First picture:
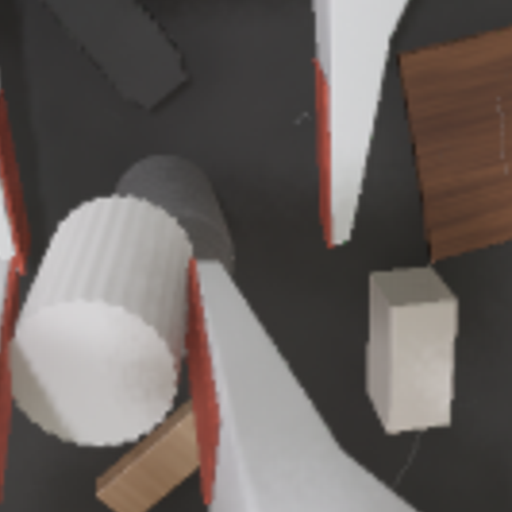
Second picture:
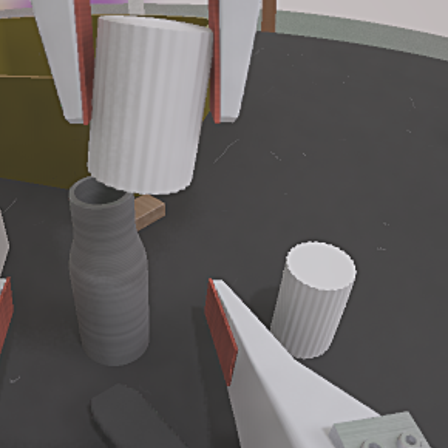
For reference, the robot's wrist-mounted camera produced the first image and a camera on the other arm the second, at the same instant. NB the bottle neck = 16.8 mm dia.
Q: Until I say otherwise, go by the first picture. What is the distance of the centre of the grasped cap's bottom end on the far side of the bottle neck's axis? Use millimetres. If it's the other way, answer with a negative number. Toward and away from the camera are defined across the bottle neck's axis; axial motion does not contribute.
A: -15.7

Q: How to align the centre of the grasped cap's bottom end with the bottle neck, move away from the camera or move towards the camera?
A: Away

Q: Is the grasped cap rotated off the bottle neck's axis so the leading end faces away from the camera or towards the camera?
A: Towards

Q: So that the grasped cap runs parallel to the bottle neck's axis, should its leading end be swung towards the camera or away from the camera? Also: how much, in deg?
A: Away, 5.0 degrees

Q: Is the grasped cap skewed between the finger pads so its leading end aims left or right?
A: Right

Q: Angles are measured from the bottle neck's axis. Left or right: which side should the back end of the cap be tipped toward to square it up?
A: Right

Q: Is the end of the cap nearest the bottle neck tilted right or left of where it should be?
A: right
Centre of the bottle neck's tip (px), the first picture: (185, 311)
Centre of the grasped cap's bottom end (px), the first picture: (122, 262)
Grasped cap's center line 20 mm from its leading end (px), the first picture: (103, 330)
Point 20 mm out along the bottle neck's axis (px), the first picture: (196, 365)
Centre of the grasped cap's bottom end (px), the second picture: (139, 170)
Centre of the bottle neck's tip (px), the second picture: (100, 189)
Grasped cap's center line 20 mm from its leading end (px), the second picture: (151, 78)
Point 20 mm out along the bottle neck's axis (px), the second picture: (93, 117)
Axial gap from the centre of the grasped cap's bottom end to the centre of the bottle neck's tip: 13.4 mm
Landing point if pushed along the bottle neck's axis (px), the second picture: (142, 222)
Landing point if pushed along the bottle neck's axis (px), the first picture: (120, 232)

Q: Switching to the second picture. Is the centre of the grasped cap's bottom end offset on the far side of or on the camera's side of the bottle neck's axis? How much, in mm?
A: Camera's side, 15.5 mm

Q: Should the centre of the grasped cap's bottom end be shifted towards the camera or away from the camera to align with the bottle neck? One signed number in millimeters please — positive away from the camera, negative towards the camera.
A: +15.5
